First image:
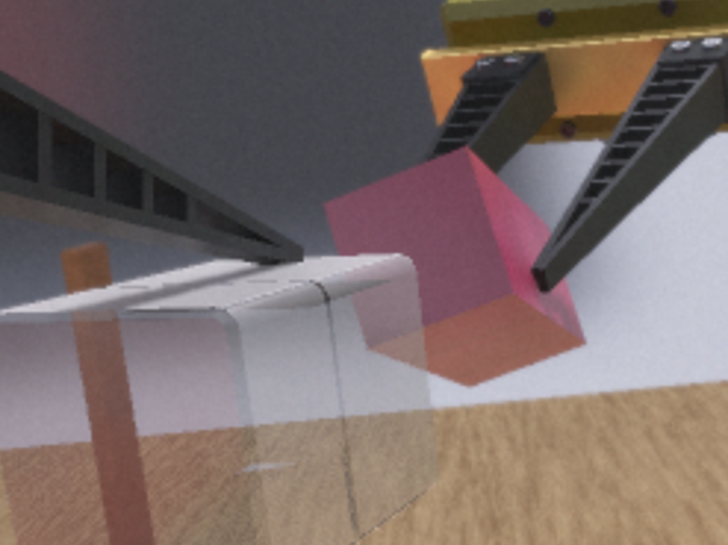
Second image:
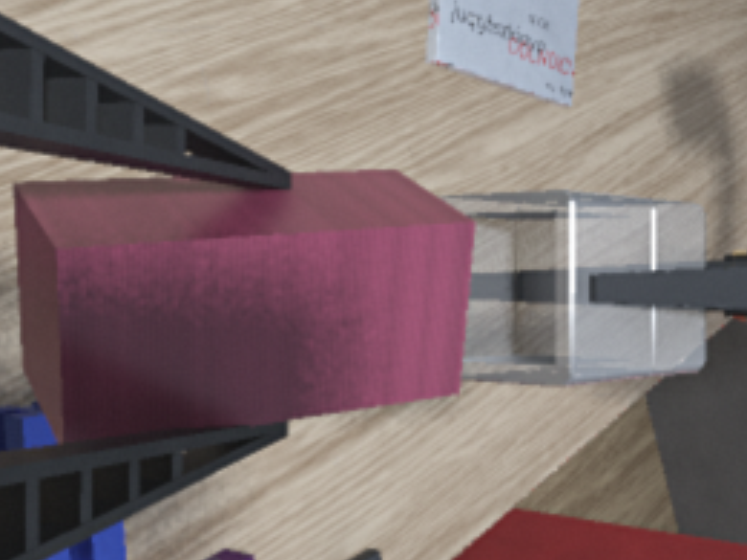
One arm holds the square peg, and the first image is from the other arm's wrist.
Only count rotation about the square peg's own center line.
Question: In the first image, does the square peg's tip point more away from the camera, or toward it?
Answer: toward

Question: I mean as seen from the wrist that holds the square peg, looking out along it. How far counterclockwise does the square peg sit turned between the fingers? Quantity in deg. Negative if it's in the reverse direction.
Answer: -20.9
